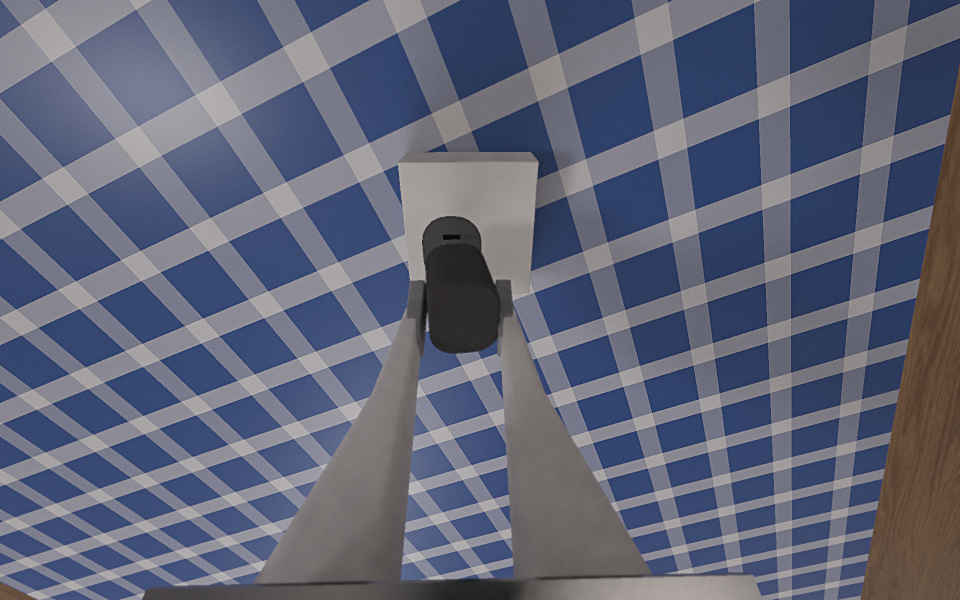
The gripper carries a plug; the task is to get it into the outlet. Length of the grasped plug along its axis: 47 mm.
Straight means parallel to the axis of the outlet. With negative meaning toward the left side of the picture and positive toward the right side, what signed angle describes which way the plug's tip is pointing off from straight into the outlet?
-7°
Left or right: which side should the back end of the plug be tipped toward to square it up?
Left
